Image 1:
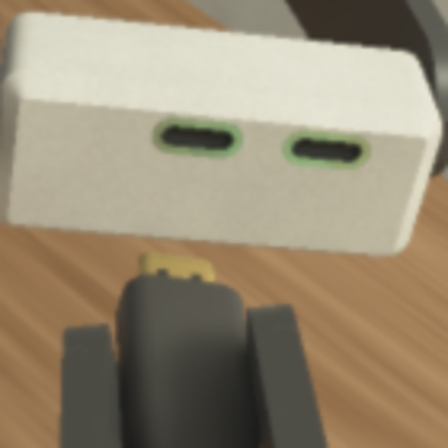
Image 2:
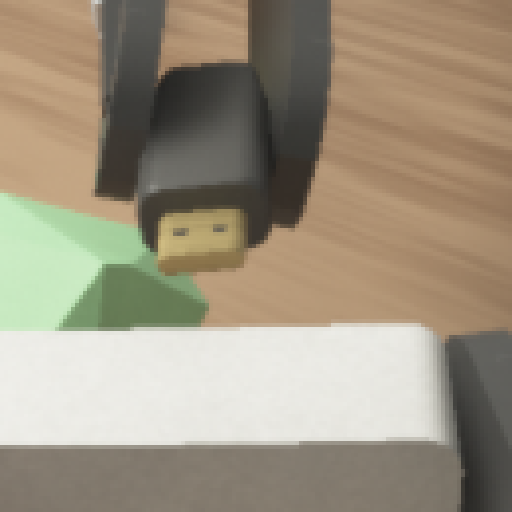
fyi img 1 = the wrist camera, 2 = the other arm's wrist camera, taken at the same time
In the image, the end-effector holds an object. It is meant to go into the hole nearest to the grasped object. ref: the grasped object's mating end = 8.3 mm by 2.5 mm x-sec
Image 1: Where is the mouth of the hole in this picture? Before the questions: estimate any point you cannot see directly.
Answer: (197, 137)

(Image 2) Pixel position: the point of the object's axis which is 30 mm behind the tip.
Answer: (209, 101)

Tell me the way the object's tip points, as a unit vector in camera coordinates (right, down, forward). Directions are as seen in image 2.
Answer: [-0.06, 0.53, -0.85]

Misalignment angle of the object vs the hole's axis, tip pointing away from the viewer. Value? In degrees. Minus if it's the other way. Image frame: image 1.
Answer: 0

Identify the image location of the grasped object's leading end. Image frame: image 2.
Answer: (201, 262)

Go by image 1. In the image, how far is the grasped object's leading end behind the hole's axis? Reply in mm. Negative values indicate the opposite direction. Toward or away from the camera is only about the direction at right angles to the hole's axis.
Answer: 2.5

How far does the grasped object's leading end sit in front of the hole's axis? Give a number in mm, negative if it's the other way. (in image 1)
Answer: -2.5

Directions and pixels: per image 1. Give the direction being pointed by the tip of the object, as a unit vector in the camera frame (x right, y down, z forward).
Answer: [-0.06, -0.56, 0.83]

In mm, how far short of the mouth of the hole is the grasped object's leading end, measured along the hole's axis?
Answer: 19.6 mm

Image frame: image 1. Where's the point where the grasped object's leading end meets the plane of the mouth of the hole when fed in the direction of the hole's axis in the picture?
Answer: (165, 158)

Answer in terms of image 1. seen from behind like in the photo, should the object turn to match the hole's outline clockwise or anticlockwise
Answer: anticlockwise

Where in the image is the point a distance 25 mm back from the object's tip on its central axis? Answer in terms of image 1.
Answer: (189, 432)

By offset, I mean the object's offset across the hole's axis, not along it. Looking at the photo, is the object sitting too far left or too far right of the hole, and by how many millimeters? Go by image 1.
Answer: Too far left, 4.0 mm

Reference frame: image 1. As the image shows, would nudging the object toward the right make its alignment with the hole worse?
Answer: No

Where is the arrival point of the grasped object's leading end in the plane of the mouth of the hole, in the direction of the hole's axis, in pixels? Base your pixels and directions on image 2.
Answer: (193, 398)

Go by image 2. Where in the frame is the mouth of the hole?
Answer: (150, 366)

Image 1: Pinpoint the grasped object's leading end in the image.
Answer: (174, 263)

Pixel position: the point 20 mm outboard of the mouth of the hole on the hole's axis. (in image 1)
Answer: (210, 244)

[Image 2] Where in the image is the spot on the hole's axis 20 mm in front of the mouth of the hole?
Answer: (163, 229)

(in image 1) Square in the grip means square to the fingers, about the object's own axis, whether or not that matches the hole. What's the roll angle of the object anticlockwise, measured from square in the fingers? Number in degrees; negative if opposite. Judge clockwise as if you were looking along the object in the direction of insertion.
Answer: -18
